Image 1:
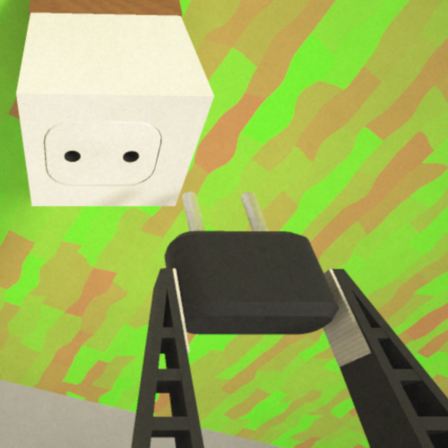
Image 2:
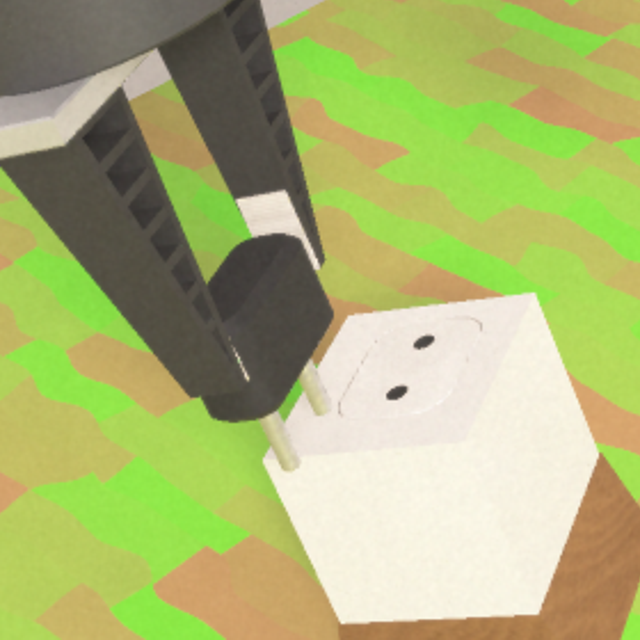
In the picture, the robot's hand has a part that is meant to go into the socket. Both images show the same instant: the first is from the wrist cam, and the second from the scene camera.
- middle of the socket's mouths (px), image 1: (101, 156)
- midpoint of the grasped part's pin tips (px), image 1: (218, 194)
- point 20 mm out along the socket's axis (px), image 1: (105, 206)
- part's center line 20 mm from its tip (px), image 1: (234, 250)
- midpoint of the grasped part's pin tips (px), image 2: (308, 438)
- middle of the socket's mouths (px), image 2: (410, 366)
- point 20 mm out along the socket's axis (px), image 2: (379, 296)
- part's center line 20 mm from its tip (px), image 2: (273, 362)
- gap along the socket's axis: 10.4 mm
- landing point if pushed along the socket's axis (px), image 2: (326, 476)
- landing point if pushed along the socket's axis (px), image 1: (210, 171)

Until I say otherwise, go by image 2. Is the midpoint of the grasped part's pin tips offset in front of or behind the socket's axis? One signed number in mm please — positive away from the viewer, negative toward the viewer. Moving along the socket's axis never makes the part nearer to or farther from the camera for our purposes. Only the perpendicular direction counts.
-27.0

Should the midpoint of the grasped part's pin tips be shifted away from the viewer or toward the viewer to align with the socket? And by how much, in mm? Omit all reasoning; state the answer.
27.0 mm away

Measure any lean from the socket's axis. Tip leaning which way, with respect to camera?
Toward the camera.

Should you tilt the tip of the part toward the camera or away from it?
away

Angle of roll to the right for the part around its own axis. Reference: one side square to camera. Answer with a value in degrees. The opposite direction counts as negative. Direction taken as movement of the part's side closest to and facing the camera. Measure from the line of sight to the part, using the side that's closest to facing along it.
-36

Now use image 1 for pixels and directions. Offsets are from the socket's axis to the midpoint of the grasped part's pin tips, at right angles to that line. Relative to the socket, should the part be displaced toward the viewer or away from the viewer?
Toward the viewer
